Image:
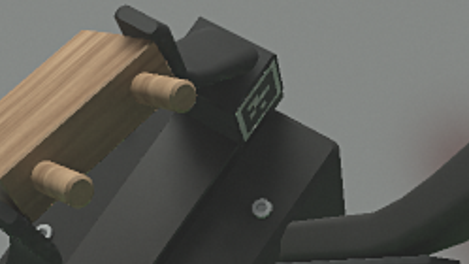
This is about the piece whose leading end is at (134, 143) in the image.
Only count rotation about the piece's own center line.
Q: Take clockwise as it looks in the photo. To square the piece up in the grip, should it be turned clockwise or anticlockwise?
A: Anticlockwise

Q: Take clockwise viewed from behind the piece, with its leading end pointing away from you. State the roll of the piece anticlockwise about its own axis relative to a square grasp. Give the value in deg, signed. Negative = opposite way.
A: 13

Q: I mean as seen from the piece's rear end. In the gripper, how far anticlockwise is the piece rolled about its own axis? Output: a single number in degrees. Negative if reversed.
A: 13

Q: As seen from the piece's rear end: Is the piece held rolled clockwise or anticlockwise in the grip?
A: Anticlockwise
